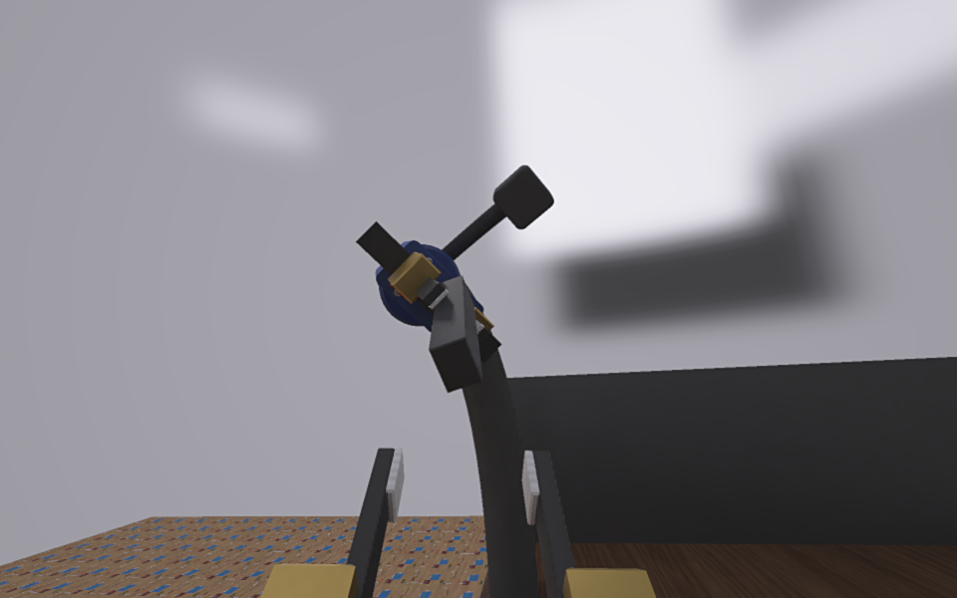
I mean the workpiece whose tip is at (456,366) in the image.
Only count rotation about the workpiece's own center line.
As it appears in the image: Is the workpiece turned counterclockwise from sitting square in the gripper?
no
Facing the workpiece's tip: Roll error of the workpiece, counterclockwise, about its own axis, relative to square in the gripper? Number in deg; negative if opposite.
-23.4
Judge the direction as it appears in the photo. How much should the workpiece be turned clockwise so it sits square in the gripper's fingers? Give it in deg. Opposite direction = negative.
-23.4
